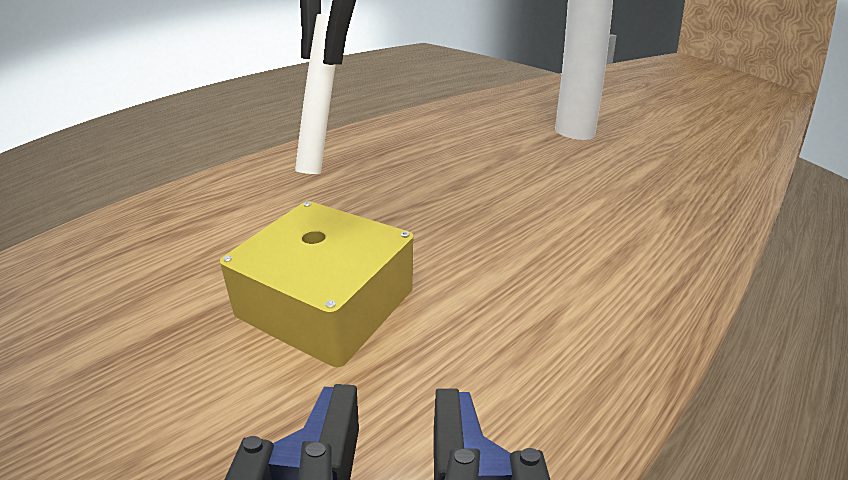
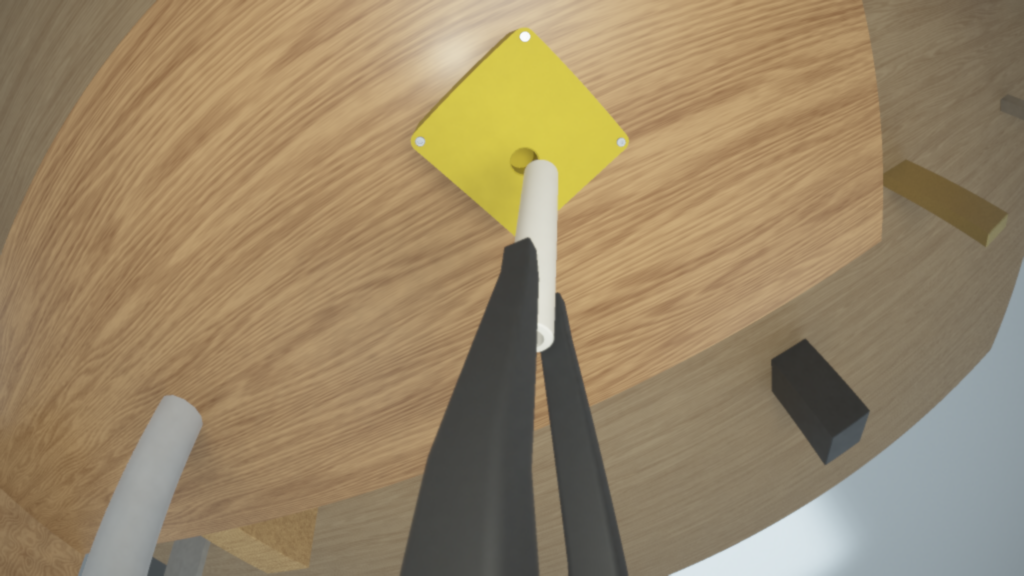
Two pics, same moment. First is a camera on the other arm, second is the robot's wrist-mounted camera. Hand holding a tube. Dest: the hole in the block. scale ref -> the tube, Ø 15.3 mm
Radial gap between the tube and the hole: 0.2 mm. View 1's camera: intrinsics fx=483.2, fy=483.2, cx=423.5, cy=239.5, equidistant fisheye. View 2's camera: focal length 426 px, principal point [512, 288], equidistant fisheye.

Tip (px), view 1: [308, 171]
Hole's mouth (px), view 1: [313, 236]
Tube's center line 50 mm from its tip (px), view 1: [319, 86]
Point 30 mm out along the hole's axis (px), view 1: [309, 195]
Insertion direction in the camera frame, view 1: [-0.02, 0.84, 0.54]
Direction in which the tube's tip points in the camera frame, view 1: [-0.15, 0.96, 0.25]
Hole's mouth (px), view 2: [524, 161]
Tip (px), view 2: [541, 174]
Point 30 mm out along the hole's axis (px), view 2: [534, 176]
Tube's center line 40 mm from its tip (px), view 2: [536, 228]
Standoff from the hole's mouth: 49.1 mm
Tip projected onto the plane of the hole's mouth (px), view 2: [524, 150]
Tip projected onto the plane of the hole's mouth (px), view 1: [315, 241]
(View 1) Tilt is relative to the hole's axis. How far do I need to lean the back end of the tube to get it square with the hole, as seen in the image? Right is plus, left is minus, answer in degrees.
-12°
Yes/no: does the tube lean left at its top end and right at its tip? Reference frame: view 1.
no
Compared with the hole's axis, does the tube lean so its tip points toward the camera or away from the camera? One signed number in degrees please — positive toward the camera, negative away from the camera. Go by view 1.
16
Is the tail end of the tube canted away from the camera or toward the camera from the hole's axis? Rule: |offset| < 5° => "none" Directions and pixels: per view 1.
Away
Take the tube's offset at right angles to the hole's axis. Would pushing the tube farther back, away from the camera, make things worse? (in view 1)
No
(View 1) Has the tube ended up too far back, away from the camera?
No
